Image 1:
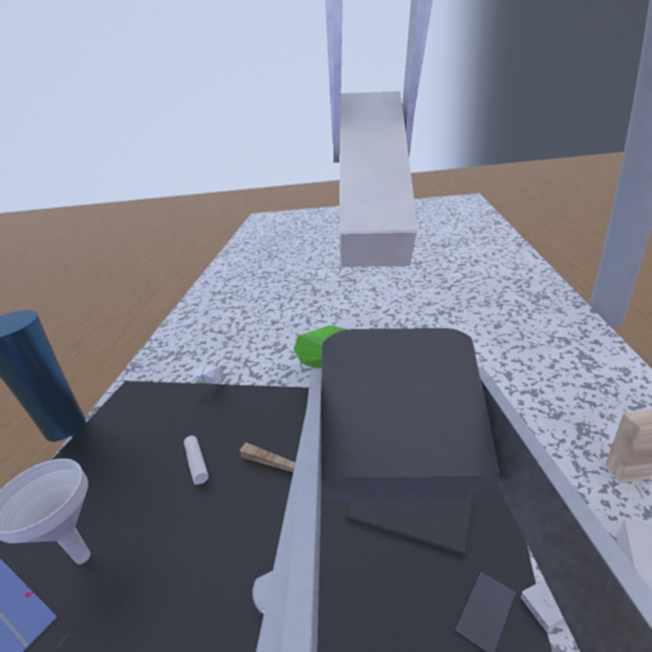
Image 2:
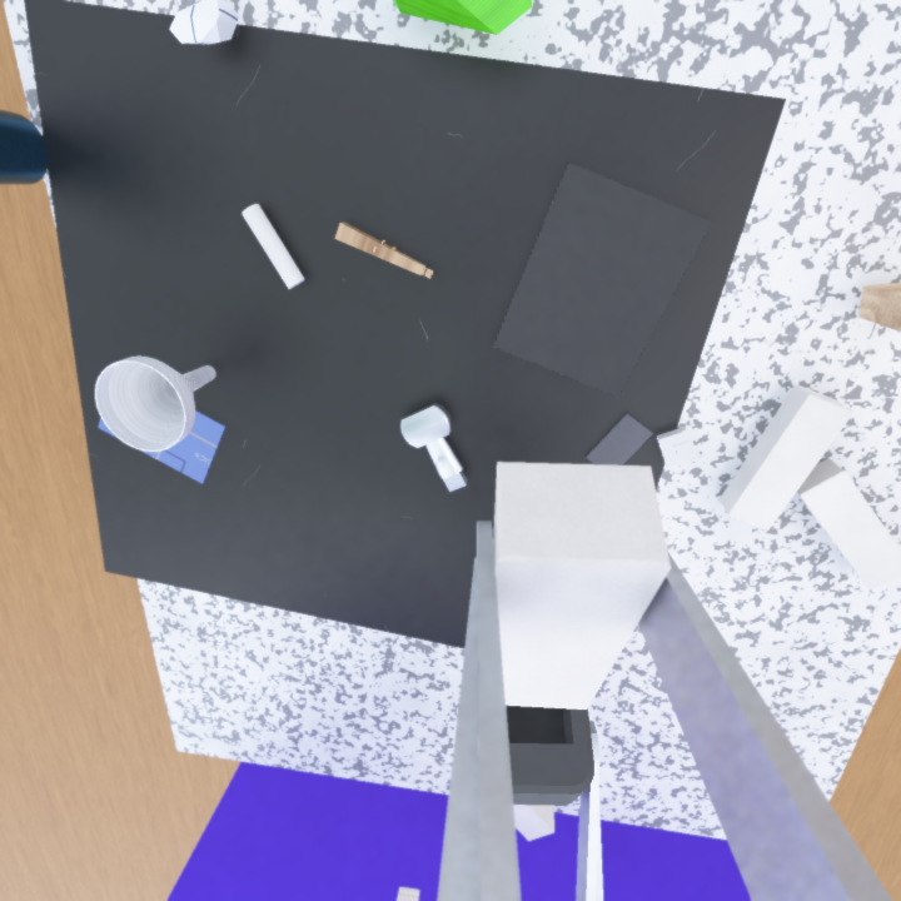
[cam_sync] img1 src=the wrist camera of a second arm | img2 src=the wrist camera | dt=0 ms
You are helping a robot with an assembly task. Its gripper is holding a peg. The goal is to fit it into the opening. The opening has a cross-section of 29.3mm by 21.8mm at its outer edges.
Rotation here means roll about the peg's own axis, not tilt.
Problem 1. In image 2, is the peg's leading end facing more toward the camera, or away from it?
away
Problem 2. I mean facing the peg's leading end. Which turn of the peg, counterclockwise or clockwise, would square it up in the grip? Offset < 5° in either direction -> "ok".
ok
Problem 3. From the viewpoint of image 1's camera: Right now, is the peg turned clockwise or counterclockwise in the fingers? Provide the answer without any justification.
counterclockwise
